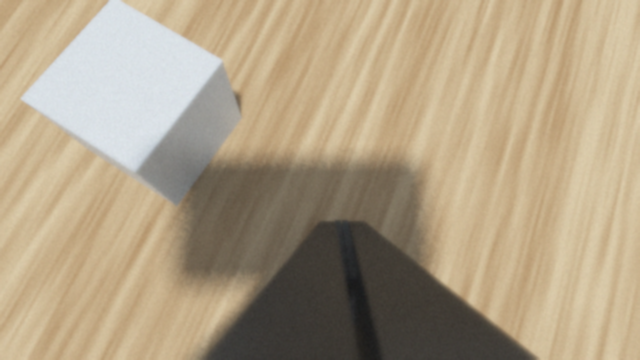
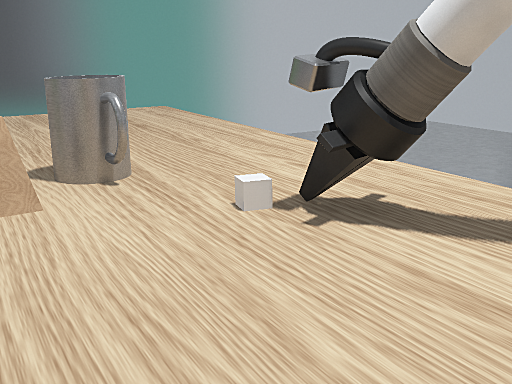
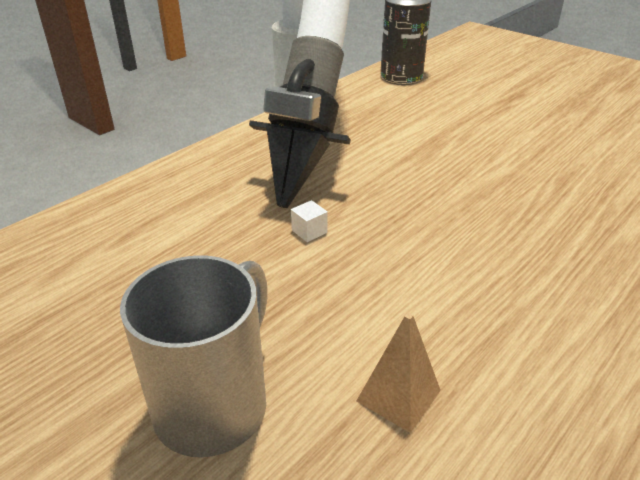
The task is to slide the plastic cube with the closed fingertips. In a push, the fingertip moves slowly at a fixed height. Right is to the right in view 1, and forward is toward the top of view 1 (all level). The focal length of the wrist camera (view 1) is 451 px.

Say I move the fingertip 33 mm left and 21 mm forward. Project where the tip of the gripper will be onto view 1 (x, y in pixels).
(191, 146)

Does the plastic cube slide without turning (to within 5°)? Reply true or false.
true

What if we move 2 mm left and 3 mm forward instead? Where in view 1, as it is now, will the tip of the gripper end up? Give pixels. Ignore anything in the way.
(333, 225)

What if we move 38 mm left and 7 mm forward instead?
(162, 207)
